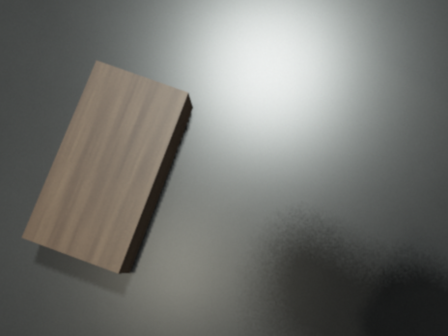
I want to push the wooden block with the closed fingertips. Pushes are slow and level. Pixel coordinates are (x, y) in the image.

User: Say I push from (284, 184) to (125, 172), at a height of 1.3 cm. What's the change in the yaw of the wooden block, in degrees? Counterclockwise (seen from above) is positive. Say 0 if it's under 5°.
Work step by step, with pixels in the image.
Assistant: In the image, it goes mostly left.
The center of mass is at (113, 168).
The push's line passes through the center of mass.
Pushing left, through the center of mass, slides it with almost no turn.
Answer: 0
